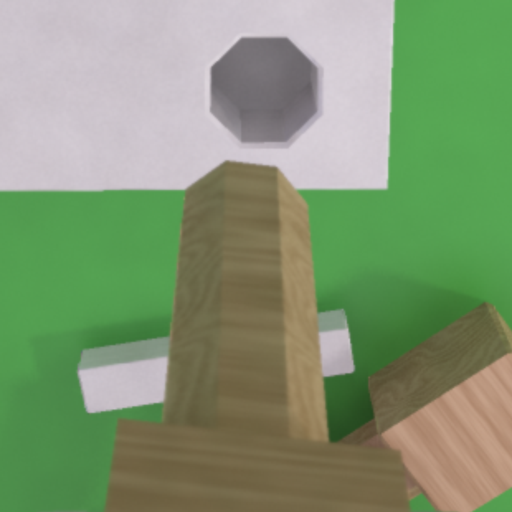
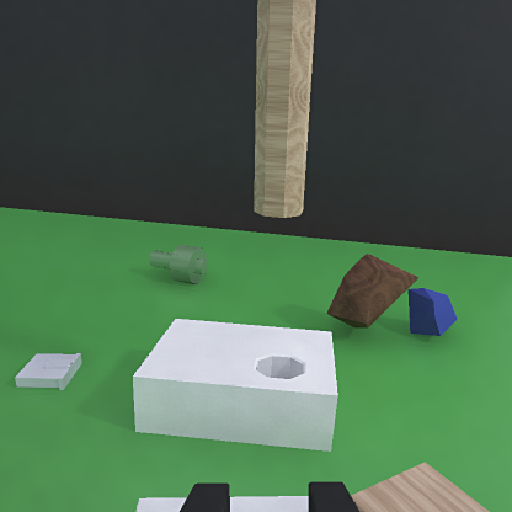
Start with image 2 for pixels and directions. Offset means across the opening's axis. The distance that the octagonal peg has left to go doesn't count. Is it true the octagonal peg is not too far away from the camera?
Yes
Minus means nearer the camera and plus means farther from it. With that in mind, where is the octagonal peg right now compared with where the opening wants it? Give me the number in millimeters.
-1 mm
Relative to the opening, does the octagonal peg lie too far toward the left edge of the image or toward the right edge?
It lies too far toward the left edge.
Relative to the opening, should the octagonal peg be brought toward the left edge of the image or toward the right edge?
It should be brought toward the right edge.
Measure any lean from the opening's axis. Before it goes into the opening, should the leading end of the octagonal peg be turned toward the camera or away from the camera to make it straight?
toward
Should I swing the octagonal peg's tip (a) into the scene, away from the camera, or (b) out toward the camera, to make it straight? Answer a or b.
b
